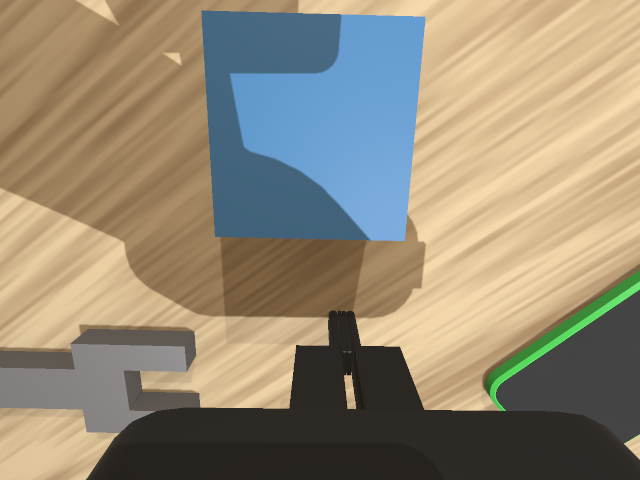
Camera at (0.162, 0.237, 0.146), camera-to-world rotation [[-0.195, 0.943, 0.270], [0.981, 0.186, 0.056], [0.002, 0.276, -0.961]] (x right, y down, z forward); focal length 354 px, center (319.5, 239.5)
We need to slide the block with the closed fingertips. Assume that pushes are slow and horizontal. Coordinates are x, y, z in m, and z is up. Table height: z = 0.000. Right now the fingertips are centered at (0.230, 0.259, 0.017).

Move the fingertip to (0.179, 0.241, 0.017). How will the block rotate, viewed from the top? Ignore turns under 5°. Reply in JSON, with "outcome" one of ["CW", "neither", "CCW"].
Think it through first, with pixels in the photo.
The push goes from (341, 320) to (322, 188).
In the photo, it goes mostly up.
The center of mass is at (313, 136).
The push's line passes through the center of mass.
Pushing up, through the center of mass, slides it with almost no turn.
Answer: {"outcome": "neither"}
